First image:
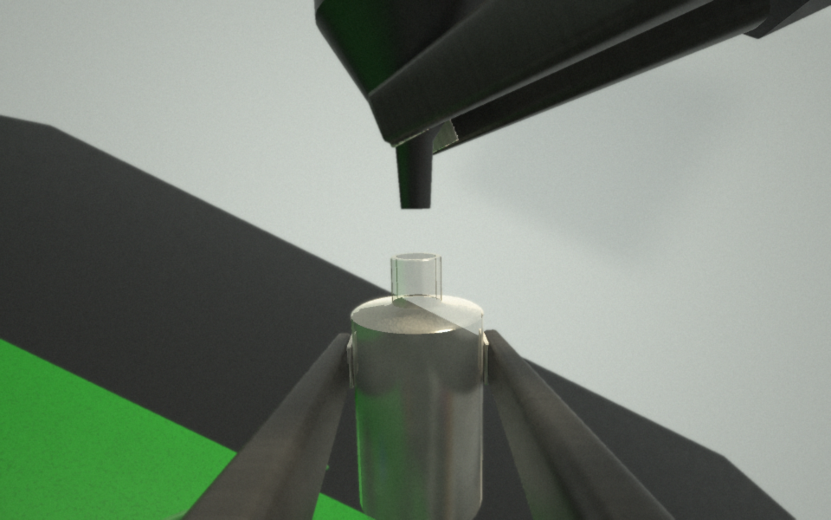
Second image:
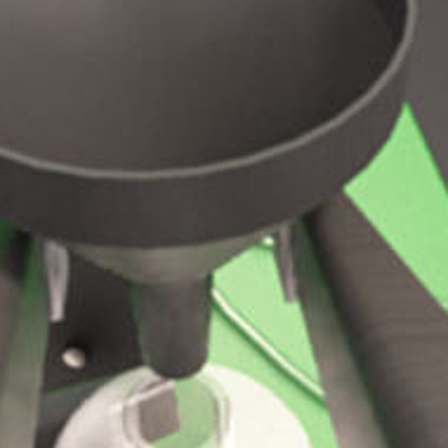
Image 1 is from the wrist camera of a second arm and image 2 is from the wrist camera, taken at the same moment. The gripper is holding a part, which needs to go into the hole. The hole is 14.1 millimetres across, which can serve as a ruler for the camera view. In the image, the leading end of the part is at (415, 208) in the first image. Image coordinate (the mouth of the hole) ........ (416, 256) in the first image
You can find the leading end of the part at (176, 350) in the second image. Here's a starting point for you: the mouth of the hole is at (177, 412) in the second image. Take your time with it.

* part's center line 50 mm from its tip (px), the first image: (411, 53)
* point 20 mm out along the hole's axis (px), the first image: (414, 198)
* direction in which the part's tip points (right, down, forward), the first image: [0.03, 0.99, 0.16]
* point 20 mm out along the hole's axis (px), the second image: (171, 336)
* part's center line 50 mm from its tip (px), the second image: (159, 107)
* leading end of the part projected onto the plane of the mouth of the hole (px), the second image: (180, 412)
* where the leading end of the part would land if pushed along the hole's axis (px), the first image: (416, 255)
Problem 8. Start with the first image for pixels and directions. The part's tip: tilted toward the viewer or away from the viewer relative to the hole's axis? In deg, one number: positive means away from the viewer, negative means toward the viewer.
0
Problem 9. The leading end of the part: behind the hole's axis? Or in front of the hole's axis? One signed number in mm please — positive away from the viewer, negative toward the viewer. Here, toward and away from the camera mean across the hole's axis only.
0.5
